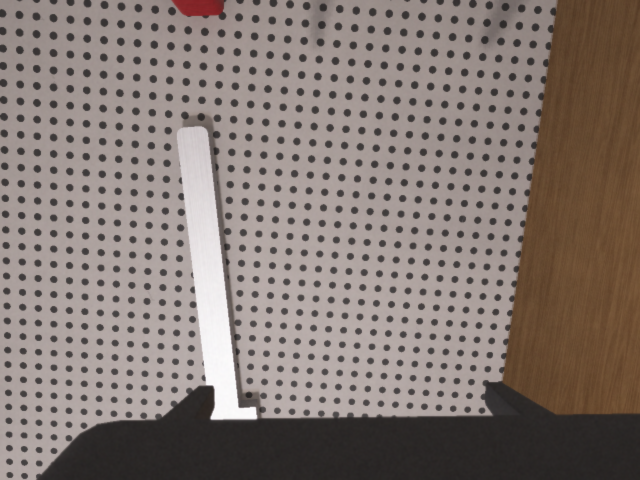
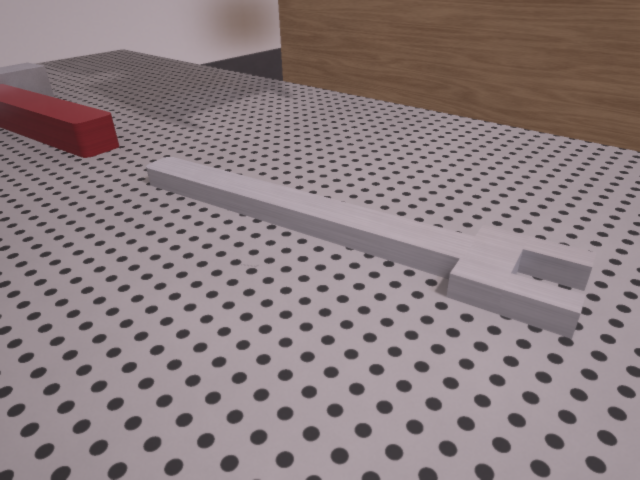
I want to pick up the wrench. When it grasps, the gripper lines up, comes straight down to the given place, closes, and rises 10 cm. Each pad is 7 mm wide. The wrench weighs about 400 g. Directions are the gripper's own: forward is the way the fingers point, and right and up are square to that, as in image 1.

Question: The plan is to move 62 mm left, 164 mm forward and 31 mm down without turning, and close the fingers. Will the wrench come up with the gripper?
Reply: Yes

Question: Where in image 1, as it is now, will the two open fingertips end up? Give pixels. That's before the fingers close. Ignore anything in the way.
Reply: [176, 317] and [287, 316]

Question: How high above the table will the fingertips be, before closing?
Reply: 3 mm
